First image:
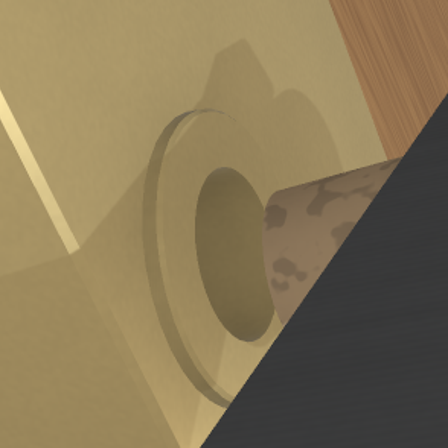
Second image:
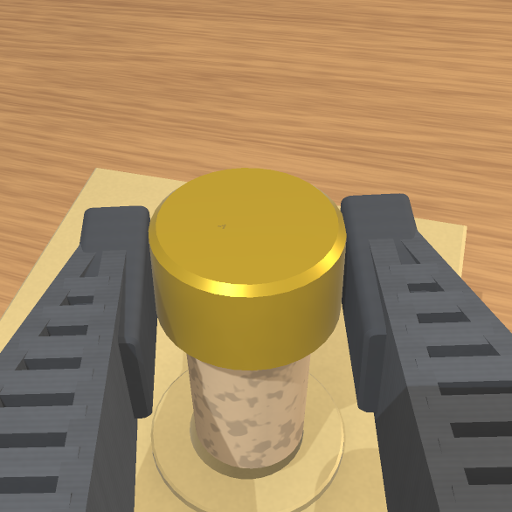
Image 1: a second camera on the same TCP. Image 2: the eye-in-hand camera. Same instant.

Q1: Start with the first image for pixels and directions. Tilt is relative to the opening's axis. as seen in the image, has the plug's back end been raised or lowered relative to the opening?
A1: it's been raised.
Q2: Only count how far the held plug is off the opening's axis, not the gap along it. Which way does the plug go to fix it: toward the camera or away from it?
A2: Away from the camera, 2.0 mm.
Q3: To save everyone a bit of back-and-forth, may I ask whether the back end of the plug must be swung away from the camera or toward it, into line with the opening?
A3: Toward
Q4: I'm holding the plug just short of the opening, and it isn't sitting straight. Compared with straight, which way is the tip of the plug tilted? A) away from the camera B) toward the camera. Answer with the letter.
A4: B
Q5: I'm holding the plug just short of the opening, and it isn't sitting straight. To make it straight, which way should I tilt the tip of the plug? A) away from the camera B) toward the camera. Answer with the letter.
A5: A
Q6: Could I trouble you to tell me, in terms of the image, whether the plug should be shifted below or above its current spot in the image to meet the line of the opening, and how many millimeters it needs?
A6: Above, 2.8 mm
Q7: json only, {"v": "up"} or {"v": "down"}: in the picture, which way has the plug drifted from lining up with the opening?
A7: {"v": "down"}
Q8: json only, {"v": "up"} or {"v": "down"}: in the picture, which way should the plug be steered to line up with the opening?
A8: {"v": "up"}
